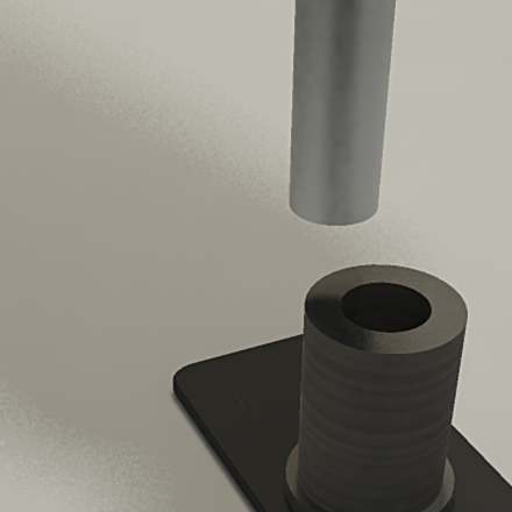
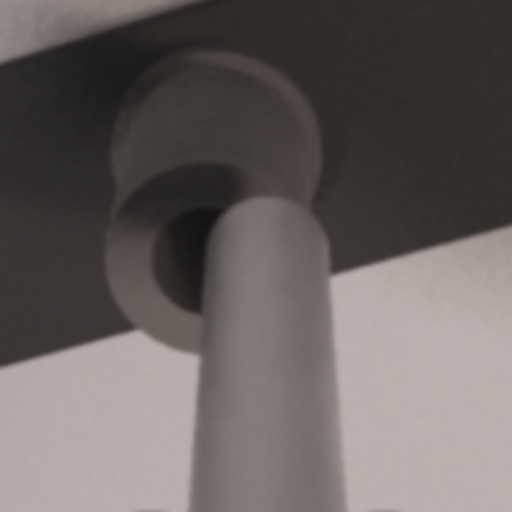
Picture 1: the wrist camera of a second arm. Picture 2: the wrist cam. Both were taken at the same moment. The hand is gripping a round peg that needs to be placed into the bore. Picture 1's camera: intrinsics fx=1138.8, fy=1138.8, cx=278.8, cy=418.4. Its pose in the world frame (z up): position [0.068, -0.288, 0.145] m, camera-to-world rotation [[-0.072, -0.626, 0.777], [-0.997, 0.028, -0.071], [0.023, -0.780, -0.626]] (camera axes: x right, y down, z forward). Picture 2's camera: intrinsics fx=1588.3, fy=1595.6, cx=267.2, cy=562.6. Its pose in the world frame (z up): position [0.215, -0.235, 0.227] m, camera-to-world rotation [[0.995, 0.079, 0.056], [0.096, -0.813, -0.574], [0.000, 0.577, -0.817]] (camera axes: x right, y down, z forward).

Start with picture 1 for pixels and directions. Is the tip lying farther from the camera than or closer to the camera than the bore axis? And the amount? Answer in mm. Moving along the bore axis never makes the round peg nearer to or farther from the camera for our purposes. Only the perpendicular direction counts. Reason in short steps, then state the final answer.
Picture 1: tip at (333, 203), bore at (385, 306)
Picture 2: tip at (267, 254), bore at (209, 262)
Let g be the gap along the axis, d the offset away from picture 1's camera, and s the offset to the right in picture 1
s ≈ -9.2 mm
In picture 1 it looks 14.7 mm out along the axis: 0.84 g + 0.54 d + 0.02 s = 14.7
In picture 2 it looks 6.4 mm across the axis (right is positive): 0.98 d - 0.18 s = 6.4
Solving: g = 14.6 mm, d = 4.8 mm
Final answer: Farther, 4.8 mm

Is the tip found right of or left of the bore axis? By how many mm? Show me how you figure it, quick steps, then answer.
Tip at (333, 203), bore at (385, 306)
Gap along the axis ≈ 14.6 mm
Pushed straight in, it lands at (328, 285)
Its miss has a component of 58.6 px left
Scale that way ≈ 6.36 px/mm
Offset = 58.6 / 6.36 = 9.2 mm
Final answer: Left, 9.2 mm

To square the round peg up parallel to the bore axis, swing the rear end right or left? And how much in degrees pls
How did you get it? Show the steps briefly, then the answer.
Tip at (333, 203)
20 mm back along its center line: (341, 76)
If it were straight, that would be at (341, 76)
The difference has a component of 0.0 px left
At about 7.12 px/mm, that's 0.0 / 7.12 = 0.0 mm
Its rear end leans asin(0.0 / 20) = 0° that way
Final answer: 0°
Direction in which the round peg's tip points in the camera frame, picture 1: [-0.02, 0.78, 0.63]
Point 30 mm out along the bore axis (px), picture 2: (200, 382)
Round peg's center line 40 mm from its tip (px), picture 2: (267, 440)
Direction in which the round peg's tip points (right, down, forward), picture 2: [0.00, -0.58, 0.82]
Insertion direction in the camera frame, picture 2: [0.00, -0.58, 0.82]
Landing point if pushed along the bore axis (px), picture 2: (267, 203)
